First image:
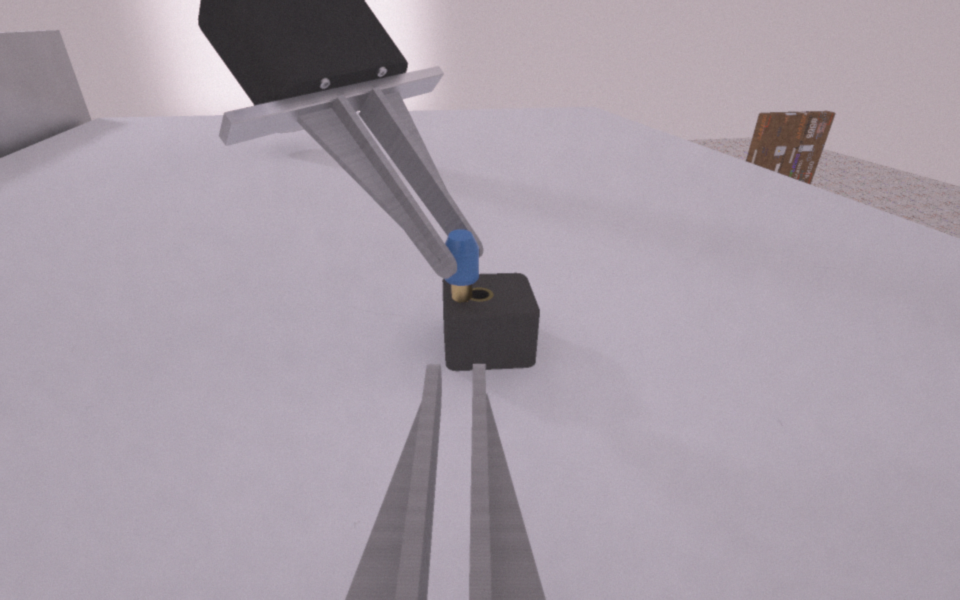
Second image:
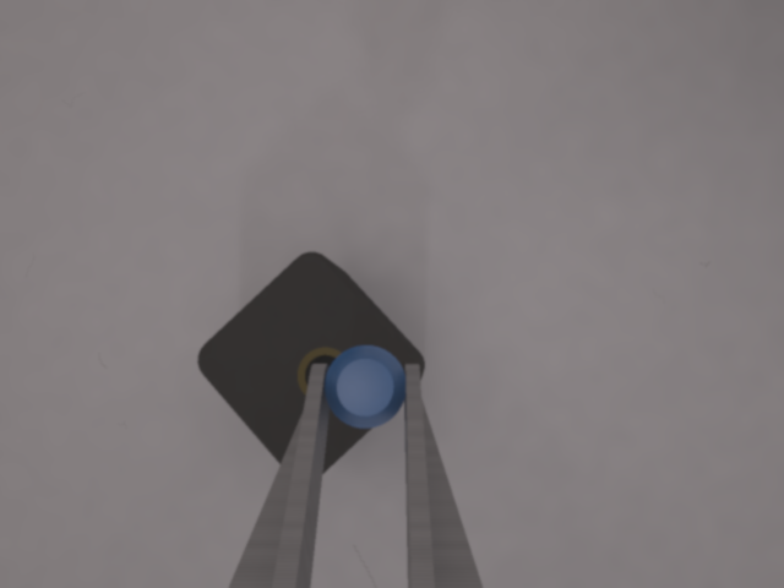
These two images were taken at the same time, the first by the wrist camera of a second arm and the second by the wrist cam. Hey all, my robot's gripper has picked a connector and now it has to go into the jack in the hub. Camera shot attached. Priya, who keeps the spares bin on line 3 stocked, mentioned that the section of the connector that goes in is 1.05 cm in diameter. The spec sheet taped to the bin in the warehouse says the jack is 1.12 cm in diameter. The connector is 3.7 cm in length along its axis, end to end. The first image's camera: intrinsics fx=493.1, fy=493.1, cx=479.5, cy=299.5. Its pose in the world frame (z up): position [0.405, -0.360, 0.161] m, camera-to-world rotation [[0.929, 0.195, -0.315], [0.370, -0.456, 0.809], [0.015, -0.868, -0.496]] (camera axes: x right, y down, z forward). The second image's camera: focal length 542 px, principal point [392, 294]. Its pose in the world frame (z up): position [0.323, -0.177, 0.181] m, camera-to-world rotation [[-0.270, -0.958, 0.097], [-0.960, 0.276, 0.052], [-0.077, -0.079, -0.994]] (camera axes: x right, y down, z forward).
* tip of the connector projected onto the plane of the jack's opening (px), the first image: [462, 301]
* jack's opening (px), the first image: [479, 294]
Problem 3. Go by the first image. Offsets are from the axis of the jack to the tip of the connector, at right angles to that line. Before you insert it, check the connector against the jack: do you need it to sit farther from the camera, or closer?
Farther
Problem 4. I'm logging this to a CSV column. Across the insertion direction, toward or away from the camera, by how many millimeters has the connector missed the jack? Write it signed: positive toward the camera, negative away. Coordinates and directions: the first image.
8.2
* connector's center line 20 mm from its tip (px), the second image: [366, 385]
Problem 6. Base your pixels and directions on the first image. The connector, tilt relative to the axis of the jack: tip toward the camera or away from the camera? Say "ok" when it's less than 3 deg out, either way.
away
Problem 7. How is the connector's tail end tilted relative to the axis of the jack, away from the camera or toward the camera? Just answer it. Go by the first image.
toward
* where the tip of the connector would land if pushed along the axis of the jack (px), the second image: [368, 382]
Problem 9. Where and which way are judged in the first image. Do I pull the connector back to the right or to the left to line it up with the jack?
right
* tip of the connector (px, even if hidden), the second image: [367, 383]
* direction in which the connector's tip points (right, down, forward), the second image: [-0.03, 0.14, 0.99]
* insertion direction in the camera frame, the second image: [0.08, 0.08, 0.99]
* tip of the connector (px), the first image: [462, 298]
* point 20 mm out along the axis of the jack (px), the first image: [479, 260]
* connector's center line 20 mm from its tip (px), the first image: [461, 265]
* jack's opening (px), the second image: [325, 375]
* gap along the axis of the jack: 2.1 mm
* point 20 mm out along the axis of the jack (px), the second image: [308, 381]
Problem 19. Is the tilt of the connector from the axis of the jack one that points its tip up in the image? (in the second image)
no
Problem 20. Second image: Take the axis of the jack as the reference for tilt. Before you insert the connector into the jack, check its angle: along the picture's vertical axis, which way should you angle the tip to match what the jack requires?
Up
